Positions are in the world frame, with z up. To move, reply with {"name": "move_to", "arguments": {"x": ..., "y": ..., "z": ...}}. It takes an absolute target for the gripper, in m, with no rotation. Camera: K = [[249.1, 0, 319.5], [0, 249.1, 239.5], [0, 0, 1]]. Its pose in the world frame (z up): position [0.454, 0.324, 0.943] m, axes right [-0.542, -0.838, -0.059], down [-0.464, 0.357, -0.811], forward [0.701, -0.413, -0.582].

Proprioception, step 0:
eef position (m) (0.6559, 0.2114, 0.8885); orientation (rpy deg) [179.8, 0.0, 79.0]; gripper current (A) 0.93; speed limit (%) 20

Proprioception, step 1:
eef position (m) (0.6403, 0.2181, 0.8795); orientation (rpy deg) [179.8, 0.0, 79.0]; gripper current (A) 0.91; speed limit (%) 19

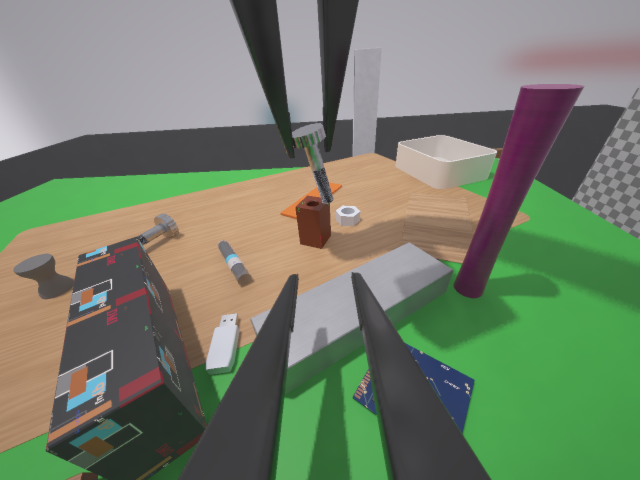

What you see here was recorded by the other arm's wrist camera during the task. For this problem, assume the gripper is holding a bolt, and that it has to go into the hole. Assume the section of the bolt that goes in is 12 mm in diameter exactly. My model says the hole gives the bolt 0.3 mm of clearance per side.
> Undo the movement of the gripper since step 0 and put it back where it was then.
{"name": "move_to", "arguments": {"x": 0.6559, "y": 0.2114, "z": 0.8885}}
